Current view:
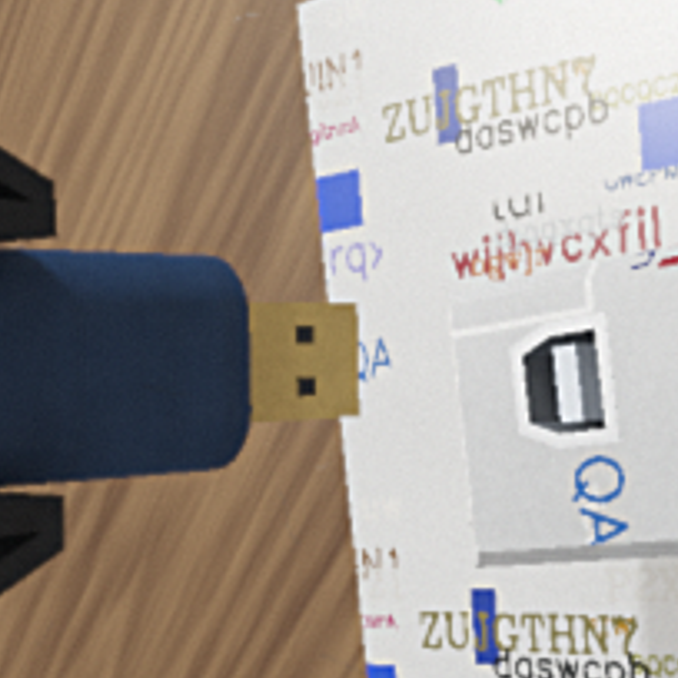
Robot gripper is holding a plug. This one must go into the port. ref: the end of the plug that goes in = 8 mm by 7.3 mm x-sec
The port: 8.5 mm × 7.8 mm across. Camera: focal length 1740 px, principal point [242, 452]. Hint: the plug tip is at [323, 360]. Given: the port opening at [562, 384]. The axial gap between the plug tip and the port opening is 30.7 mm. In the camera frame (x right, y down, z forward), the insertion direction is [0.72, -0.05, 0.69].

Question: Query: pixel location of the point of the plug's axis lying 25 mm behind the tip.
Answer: [47, 367]
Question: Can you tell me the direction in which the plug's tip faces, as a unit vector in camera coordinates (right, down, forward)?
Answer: [0.72, -0.05, 0.69]
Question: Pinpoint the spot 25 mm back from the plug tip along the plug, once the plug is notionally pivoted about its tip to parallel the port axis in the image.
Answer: [47, 367]
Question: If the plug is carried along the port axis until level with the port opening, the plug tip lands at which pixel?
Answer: [573, 354]
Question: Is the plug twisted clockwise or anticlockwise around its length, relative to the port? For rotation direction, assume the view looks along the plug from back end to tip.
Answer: clockwise
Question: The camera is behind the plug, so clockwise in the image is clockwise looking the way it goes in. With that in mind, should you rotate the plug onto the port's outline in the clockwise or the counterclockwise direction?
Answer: Rotate it in the counterclockwise direction.
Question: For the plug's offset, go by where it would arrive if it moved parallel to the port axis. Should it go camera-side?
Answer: No.
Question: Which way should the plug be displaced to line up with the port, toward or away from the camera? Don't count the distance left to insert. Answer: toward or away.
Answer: away
